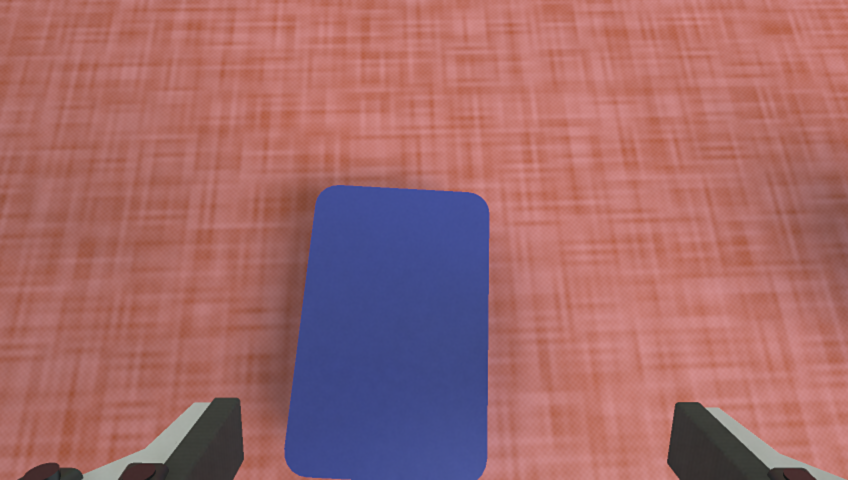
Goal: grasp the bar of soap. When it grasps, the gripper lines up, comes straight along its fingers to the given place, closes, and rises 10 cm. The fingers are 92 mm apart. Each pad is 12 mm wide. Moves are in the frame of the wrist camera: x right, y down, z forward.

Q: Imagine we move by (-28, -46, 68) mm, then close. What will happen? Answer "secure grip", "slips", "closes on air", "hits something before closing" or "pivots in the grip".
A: secure grip
